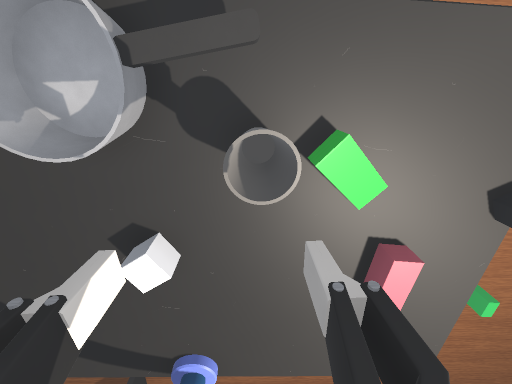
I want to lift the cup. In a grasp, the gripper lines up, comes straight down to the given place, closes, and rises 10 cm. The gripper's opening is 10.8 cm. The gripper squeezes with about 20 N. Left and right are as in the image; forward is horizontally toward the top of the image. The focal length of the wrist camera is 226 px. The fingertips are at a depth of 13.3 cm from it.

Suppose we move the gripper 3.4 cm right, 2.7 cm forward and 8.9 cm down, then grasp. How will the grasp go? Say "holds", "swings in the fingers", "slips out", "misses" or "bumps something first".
holds

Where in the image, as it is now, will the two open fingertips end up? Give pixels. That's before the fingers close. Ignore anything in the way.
(203, 174) and (322, 169)

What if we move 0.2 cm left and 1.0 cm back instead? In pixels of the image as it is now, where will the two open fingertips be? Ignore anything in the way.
(122, 279) and (300, 271)

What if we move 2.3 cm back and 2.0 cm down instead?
(143, 271) and (295, 264)

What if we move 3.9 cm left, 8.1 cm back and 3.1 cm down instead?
(116, 316) and (243, 310)
